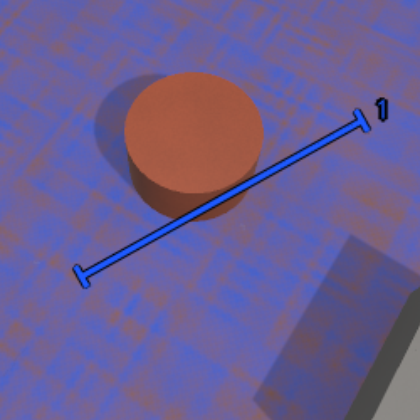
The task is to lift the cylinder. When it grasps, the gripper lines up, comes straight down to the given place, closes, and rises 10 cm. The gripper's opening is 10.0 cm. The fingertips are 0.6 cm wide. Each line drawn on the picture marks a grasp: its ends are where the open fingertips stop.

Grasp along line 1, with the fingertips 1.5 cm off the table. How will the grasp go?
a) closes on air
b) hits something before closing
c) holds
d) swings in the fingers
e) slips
e
